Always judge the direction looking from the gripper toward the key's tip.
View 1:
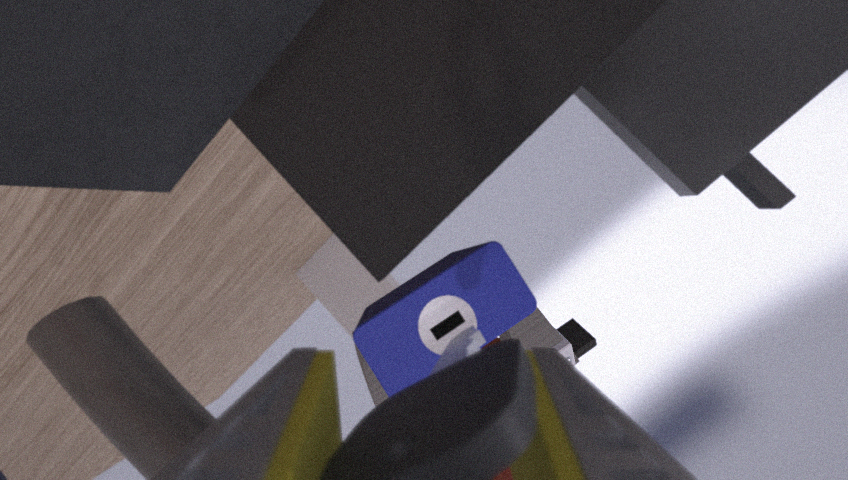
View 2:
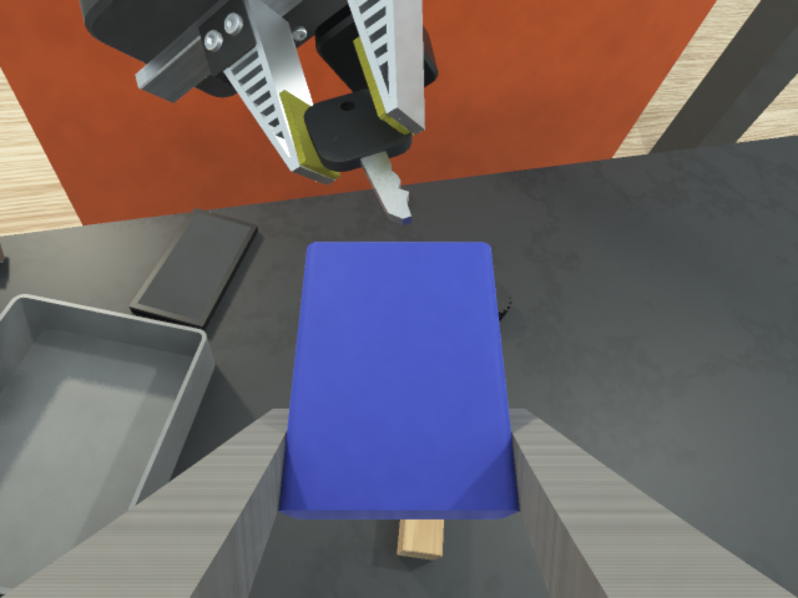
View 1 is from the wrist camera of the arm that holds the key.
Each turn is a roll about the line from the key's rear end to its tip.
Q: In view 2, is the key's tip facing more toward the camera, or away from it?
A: Toward
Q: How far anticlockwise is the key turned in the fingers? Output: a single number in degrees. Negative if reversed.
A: 31.4
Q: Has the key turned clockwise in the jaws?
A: No
